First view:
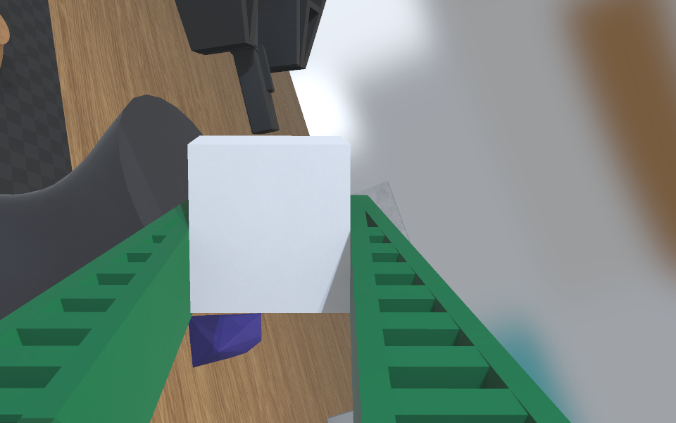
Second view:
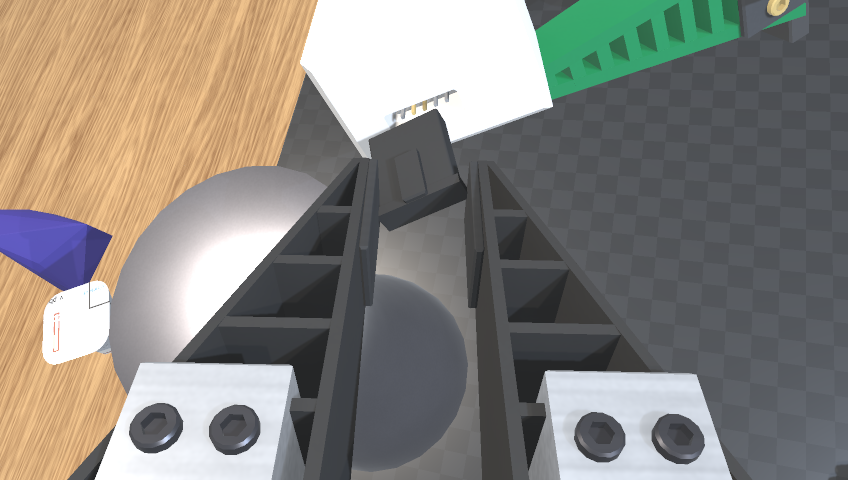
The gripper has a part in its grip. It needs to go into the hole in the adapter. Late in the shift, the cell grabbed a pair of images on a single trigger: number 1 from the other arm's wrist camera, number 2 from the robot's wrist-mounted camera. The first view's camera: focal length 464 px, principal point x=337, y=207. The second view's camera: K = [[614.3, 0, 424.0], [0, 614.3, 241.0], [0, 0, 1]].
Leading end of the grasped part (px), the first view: x=266, y=132
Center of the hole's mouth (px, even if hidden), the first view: x=265, y=145
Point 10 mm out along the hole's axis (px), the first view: x=264, y=102
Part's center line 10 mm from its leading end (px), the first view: x=257, y=91
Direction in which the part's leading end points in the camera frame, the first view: [0.21, 0.97, 0.16]
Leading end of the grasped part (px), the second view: x=406, y=130
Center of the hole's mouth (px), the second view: x=424, y=113
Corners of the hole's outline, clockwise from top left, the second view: x=383, y=116, x=455, y=88, x=466, y=110, x=395, y=137
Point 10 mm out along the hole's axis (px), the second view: x=423, y=143
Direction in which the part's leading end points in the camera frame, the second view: [-0.17, -0.81, 0.57]
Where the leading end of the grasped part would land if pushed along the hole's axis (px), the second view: x=407, y=120
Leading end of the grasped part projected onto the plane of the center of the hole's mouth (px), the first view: x=266, y=146
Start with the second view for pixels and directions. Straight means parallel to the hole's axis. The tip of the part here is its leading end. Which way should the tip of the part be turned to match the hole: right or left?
Right
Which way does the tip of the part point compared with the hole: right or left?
Left
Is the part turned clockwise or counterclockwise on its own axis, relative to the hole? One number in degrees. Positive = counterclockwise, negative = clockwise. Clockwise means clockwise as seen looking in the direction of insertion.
0.8
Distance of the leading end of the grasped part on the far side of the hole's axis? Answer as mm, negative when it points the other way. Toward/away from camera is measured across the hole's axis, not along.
2.0
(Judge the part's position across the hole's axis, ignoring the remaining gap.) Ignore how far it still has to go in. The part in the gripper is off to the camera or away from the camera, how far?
Away from the camera, 2.0 mm.
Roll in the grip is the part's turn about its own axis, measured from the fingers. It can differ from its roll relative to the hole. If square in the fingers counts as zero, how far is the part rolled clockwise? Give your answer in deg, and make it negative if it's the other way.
-25.7
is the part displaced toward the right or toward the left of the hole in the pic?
toward the left
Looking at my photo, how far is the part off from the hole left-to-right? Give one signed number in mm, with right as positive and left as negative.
-3.5 mm
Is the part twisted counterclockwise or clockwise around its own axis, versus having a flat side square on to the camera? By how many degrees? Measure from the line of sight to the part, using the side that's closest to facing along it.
17.3° counterclockwise
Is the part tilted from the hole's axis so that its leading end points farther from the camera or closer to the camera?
Closer
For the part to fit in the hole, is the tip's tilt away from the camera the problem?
No
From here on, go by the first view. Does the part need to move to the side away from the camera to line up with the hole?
No
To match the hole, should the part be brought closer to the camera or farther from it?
Closer
